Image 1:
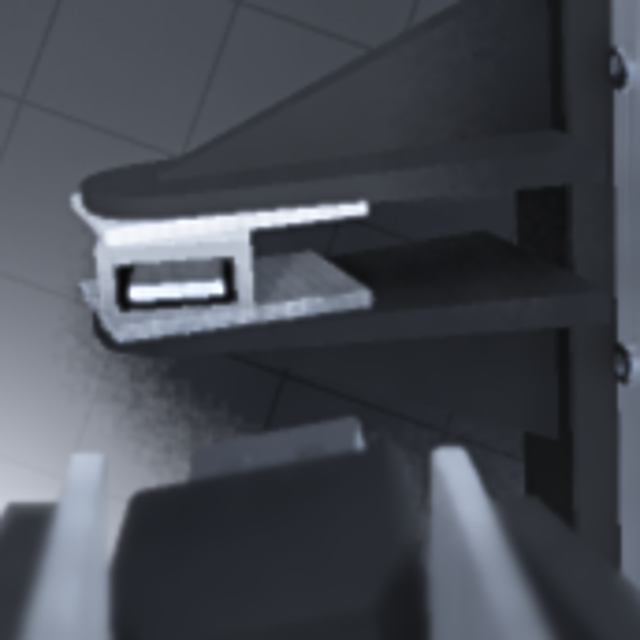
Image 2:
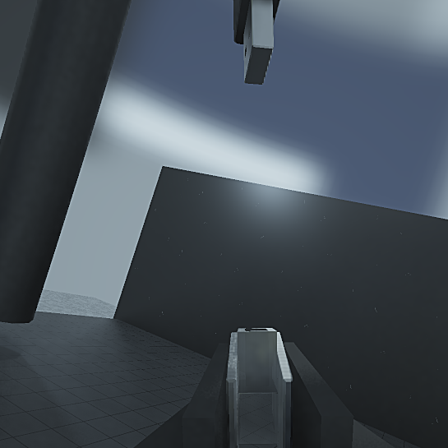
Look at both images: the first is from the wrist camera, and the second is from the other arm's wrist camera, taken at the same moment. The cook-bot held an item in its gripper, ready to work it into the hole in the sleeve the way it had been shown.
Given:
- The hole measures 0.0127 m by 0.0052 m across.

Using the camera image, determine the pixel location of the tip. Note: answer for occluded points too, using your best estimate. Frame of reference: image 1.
[281, 459]
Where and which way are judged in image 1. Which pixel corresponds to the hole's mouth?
[175, 284]
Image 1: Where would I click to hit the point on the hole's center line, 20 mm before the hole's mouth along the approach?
[170, 337]
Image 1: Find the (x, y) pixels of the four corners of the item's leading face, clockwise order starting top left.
[193, 445], [356, 415], [368, 473], [206, 503]
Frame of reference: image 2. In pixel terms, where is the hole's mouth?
[256, 329]
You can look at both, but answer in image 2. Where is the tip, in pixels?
[258, 67]
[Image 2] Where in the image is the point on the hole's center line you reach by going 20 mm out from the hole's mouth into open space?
[254, 245]
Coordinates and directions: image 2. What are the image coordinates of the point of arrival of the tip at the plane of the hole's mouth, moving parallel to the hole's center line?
[261, 331]
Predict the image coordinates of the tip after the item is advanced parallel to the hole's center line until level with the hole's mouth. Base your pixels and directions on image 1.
[261, 269]
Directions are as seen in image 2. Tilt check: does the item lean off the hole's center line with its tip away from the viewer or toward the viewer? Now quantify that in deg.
4 deg toward
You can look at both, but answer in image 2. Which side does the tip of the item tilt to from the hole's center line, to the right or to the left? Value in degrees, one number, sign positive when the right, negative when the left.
0
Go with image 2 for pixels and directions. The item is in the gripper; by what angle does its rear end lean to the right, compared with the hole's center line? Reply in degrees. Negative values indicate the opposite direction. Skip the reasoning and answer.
0
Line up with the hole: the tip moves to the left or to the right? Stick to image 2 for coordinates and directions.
Left
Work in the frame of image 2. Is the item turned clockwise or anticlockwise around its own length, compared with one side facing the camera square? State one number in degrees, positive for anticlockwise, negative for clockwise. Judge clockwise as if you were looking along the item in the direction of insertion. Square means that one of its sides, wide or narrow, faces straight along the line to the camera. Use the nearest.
11
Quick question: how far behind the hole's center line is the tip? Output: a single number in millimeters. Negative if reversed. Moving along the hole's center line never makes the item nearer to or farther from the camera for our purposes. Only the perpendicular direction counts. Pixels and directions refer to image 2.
-9.0
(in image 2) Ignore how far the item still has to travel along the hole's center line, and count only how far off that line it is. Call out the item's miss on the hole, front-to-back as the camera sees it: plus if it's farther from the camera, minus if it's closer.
-9.0 mm
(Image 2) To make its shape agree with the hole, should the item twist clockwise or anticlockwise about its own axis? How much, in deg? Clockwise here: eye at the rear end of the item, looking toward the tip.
8 deg clockwise
